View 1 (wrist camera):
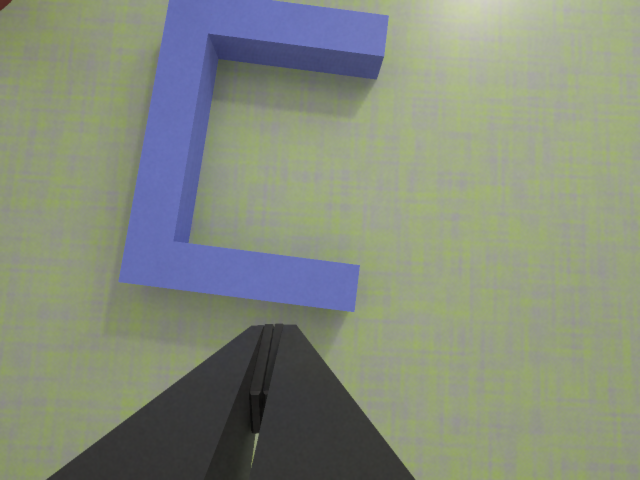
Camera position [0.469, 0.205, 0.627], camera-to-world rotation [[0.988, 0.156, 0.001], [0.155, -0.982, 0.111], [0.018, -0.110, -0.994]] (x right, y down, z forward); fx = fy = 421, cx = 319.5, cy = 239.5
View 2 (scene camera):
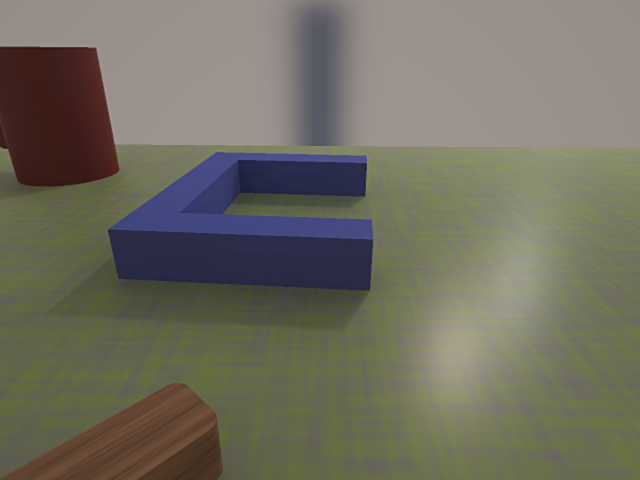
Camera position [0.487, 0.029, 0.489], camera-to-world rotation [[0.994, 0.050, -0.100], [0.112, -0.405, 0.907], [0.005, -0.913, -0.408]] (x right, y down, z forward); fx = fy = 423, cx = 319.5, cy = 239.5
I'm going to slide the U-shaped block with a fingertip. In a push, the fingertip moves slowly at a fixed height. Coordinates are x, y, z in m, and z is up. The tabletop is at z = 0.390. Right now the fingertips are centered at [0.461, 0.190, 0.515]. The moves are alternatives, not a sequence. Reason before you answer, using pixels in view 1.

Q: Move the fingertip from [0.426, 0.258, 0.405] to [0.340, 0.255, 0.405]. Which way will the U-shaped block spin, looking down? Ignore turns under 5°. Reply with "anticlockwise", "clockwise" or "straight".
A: Center of mass: [234, 147]
Path: [249, 176] to [91, 156]
Looking along the push, its line passes 0.016 m left of the center of mass.
Pushing on the left turns it clockwise.
Answer: clockwise

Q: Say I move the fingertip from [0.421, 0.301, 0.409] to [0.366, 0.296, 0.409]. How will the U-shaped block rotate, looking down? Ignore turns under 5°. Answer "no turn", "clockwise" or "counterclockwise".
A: Center of mass: [234, 147]
Path: [253, 96] to [151, 89]
Looking along the push, its line passes 0.027 m right of the center of mass.
Pushing on the right turns it counterclockwise.
Answer: counterclockwise

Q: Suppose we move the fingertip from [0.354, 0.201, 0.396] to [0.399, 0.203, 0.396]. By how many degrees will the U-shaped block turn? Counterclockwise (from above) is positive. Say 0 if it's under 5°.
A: Center of mass: [234, 147]
Path: [103, 260] to [185, 270]
Looking along the push, its line passes 0.070 m right of the center of mass.
Pushing on the right turns it counterclockwise.
Answer: 15

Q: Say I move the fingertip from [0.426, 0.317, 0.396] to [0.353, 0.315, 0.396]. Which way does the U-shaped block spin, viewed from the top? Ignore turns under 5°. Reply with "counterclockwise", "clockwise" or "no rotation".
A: Center of mass: [234, 147]
Path: [269, 80] to [143, 64]
Looking along the push, its line passes 0.044 m right of the center of mass.
Pushing on the right turns it counterclockwise.
Answer: counterclockwise

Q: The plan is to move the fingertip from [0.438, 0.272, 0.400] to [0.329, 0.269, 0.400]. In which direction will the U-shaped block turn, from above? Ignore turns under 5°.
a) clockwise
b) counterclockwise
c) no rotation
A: Center of mass: [234, 147]
Path: [277, 157] to [81, 131]
Looking along the push, its line passes 0.002 m left of the center of mass.
That leaves almost no lever to turn it.
Answer: c

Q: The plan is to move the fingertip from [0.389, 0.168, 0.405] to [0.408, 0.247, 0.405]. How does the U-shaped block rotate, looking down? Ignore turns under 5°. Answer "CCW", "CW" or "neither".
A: Center of mass: [234, 147]
Path: [148, 333] to [213, 191]
The line of the push goes through the center of mass.
That leaves almost no lever to turn it.
Answer: neither
